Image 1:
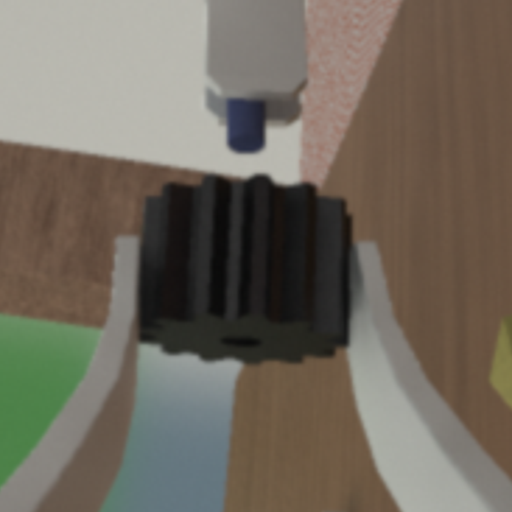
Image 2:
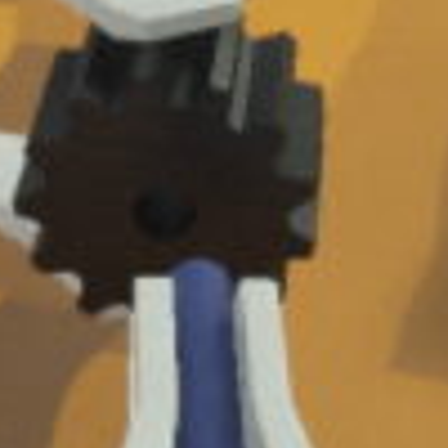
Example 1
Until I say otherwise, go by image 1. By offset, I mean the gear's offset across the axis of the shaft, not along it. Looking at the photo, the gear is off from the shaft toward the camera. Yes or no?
Yes

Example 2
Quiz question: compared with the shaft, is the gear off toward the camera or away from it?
Toward it

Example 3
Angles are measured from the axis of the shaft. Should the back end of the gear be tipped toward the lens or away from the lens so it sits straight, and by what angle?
Toward the lens, 7°

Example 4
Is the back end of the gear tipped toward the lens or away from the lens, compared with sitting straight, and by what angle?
Away from the lens, 7°

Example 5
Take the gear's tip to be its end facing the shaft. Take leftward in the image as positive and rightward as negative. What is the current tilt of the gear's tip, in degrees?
-2°

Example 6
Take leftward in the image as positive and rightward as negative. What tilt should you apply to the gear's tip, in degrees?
2°
